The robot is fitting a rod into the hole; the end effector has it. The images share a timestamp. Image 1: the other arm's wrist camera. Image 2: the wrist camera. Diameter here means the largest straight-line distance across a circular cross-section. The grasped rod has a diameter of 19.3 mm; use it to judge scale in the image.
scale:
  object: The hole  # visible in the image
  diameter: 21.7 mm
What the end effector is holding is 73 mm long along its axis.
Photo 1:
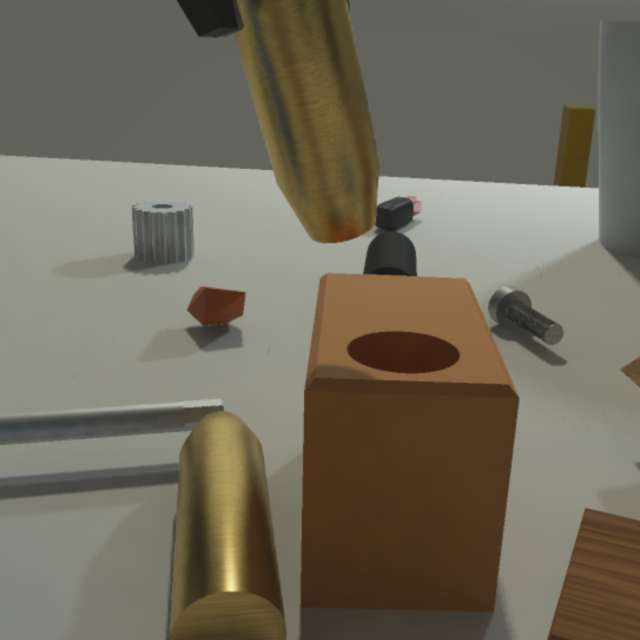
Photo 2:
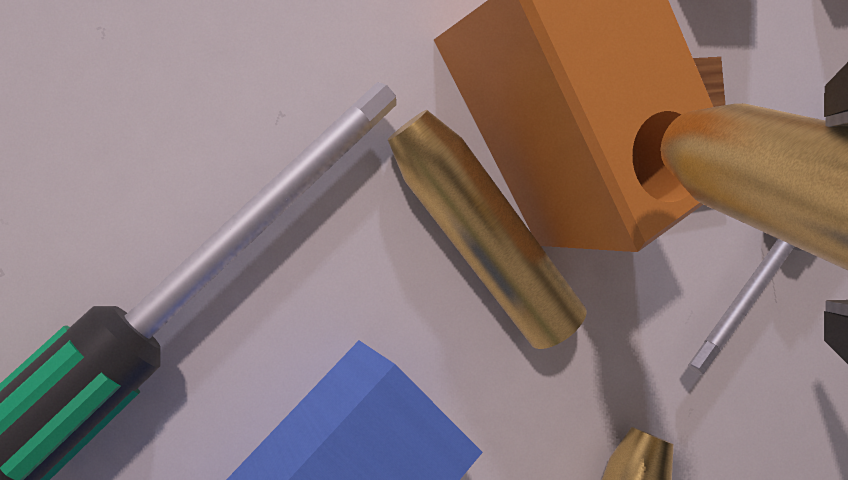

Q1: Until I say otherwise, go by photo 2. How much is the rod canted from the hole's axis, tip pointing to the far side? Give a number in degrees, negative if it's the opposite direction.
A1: 9
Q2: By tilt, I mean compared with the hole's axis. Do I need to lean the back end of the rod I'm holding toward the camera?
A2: No.
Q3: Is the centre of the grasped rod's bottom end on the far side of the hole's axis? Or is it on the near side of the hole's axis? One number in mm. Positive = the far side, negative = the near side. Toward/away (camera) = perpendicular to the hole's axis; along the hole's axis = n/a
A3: -14.3
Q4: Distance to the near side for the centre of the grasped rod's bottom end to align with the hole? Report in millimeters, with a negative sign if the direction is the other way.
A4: -14.3
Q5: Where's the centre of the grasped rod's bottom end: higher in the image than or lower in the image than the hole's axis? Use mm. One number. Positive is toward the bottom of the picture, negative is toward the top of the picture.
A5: -2.1
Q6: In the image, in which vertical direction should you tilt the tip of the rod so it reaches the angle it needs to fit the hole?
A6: Down
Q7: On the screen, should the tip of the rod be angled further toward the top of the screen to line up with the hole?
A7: No
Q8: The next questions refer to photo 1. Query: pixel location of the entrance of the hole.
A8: (403, 351)
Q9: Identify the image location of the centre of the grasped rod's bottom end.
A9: (342, 226)
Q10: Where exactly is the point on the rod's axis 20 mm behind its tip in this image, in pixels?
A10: (317, 125)
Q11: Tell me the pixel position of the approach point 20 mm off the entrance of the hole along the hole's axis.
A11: (409, 249)
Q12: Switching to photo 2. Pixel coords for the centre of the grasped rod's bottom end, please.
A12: (690, 143)
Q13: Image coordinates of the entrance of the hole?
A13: (669, 156)
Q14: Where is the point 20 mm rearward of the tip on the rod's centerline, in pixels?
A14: (762, 167)
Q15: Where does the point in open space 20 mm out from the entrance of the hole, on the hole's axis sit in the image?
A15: (737, 147)
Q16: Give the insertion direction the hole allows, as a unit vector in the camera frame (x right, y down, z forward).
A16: [-0.35, -0.02, 0.94]
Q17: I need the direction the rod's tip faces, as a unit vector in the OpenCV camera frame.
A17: [-0.24, -0.34, 0.91]
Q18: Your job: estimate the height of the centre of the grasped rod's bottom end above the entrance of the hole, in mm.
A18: 22.1 mm
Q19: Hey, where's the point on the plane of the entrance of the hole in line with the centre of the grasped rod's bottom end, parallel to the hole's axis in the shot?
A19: (619, 154)
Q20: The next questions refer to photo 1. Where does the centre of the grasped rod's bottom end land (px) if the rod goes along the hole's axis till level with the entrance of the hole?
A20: (338, 335)
